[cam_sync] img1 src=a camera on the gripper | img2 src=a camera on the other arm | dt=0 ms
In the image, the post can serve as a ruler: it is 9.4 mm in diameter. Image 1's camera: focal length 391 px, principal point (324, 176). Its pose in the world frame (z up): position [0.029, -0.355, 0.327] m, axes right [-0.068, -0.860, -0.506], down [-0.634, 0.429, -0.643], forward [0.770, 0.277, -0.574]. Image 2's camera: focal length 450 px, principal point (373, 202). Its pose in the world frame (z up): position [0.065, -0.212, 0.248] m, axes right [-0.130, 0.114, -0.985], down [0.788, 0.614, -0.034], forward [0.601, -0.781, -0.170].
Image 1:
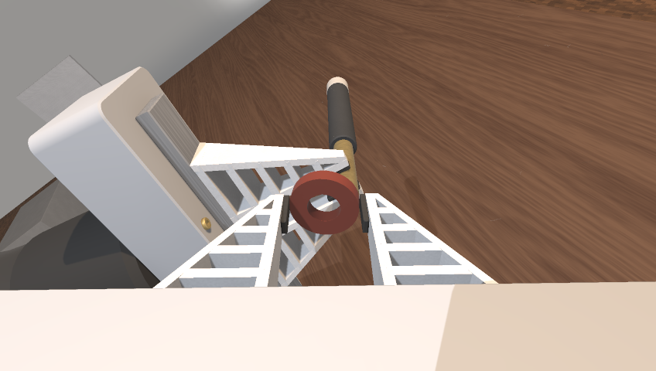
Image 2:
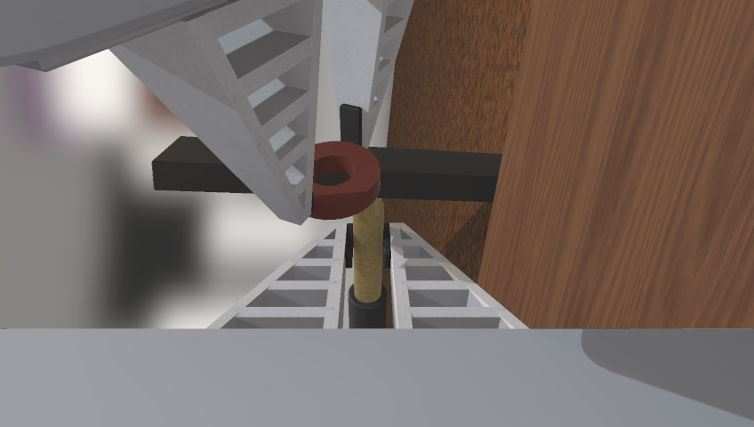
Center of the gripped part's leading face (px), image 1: (325, 198)
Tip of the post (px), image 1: (347, 194)
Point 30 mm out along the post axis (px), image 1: (352, 246)
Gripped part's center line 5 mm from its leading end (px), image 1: (324, 206)
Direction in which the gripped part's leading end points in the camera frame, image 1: [0.11, -0.55, 0.83]
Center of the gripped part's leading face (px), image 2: (333, 186)
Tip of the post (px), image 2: (368, 205)
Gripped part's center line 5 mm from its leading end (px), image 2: (331, 172)
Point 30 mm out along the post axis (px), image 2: (369, 112)
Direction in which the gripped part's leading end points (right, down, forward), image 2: [0.04, 0.72, 0.70]
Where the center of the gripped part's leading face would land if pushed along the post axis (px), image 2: (335, 217)
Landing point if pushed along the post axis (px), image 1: (325, 182)
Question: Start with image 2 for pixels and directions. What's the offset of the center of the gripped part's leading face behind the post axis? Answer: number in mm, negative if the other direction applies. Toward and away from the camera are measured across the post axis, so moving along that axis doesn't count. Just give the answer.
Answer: -5.3
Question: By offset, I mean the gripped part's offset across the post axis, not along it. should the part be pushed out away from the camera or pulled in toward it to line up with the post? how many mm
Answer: pushed out away from the camera, 5.3 mm
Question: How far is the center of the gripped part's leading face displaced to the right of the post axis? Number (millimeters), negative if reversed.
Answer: -9.7
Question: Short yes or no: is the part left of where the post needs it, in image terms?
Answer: Yes
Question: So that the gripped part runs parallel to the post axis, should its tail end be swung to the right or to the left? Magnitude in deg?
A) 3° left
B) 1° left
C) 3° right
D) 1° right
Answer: C
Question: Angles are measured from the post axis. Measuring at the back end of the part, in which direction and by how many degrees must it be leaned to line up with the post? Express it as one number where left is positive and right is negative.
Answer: -3°
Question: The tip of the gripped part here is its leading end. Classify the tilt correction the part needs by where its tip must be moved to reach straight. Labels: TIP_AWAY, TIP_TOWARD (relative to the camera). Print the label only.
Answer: TIP_TOWARD
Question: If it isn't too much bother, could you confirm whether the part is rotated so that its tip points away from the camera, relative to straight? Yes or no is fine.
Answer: Yes
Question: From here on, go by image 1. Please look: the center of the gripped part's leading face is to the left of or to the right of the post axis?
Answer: Left
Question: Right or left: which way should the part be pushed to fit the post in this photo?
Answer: It should be pushed to the right.
